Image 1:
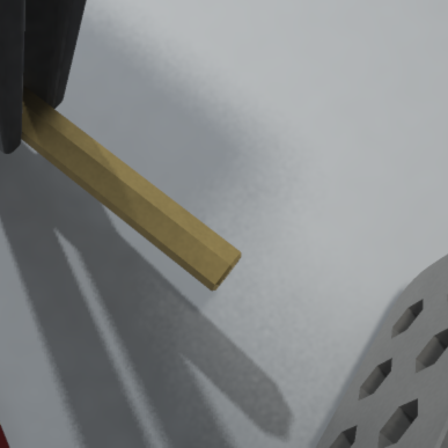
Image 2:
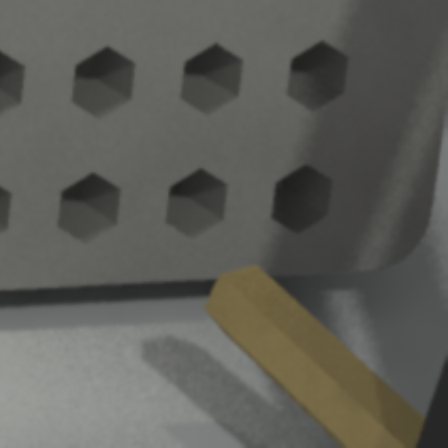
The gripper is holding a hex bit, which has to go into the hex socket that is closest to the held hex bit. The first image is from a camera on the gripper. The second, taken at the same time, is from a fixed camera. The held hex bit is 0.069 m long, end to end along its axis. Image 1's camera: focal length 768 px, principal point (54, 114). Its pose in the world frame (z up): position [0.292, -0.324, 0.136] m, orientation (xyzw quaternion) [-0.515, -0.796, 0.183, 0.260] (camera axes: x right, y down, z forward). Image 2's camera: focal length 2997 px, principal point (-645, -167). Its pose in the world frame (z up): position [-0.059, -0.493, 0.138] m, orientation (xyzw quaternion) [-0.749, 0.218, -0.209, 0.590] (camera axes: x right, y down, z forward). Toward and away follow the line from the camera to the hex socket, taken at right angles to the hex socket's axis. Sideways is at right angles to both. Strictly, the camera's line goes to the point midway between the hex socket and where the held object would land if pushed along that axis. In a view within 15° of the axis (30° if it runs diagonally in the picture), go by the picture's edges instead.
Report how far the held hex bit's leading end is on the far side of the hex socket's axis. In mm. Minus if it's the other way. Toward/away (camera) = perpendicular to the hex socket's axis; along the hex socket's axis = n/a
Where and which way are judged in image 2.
2.3
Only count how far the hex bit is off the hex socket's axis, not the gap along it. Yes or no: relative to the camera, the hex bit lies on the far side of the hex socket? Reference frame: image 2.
Yes
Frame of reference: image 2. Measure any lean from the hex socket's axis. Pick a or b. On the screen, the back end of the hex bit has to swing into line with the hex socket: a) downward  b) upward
b
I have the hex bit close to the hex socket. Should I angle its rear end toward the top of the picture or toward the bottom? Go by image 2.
Top
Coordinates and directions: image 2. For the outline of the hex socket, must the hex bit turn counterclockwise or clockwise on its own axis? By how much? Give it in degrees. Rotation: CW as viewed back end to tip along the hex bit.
16° counterclockwise
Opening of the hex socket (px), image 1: (375, 379)
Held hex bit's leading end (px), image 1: (228, 273)
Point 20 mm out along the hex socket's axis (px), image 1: (281, 301)
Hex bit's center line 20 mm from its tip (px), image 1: (141, 205)
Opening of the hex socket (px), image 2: (89, 208)
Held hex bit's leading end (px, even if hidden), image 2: (237, 296)
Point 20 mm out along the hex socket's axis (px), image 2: (171, 265)
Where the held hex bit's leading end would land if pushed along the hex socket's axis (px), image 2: (108, 208)
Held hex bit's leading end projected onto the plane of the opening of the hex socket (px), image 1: (368, 391)
